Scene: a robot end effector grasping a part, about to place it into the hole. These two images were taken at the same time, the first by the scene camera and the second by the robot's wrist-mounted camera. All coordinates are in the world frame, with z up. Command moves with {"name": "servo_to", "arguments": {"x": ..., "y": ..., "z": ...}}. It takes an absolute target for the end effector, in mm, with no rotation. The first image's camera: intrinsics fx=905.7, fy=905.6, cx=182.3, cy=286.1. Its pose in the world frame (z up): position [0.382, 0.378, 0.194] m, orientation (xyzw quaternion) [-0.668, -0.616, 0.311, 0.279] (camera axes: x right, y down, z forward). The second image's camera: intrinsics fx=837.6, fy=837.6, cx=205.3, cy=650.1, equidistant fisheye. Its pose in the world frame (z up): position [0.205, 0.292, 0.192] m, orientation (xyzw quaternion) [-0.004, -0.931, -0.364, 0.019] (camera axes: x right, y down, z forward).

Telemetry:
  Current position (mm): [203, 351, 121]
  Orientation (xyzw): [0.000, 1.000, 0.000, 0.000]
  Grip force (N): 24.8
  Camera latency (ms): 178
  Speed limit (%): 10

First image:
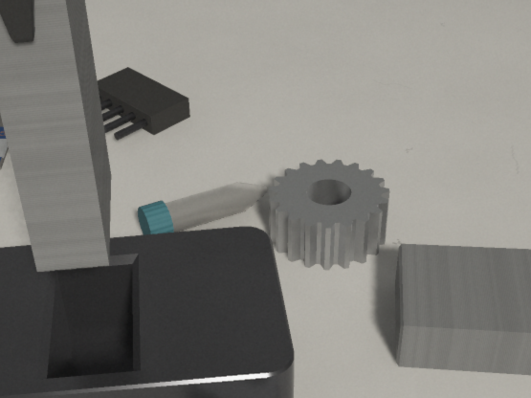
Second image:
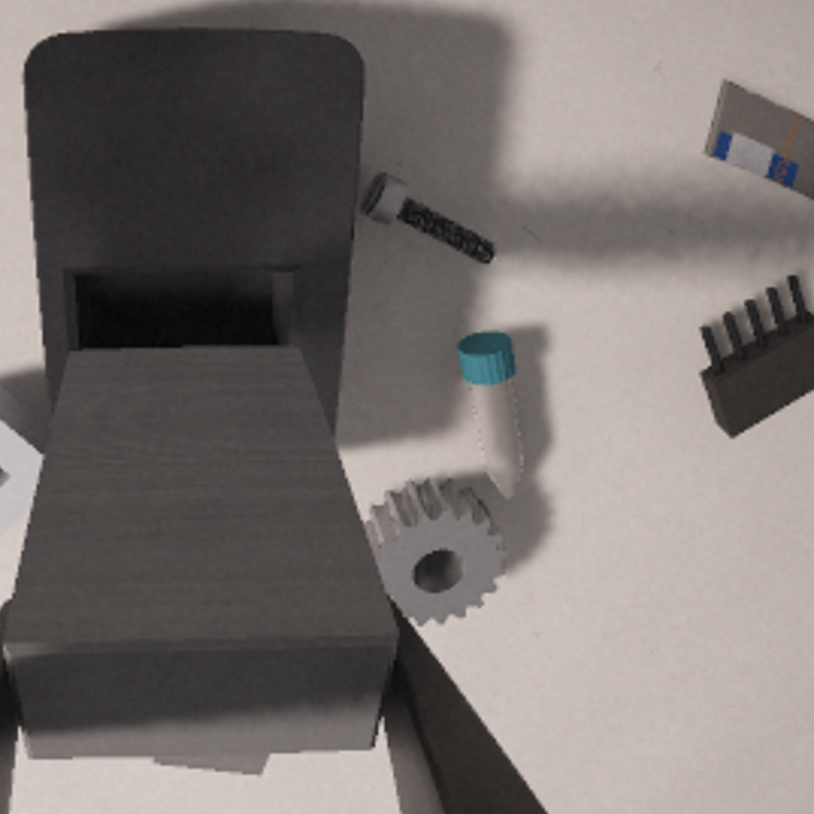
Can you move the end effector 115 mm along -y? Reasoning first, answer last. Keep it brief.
Now at [203, 351, 121]
Move by [0, -115, 0]
x: 203 + 0 = 203
y: 351 - 115 = 236
z: 121 + 0 = 121
Answer: {"name": "servo_to", "arguments": {"x": 203, "y": 236, "z": 121}}
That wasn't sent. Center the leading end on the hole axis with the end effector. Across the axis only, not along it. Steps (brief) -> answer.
Now at [203, 351, 121]
Move by [0, -1, 0]
x: 203 + 0 = 203
y: 351 - 1 = 350
z: 121 + 0 = 121
Answer: {"name": "servo_to", "arguments": {"x": 203, "y": 350, "z": 121}}
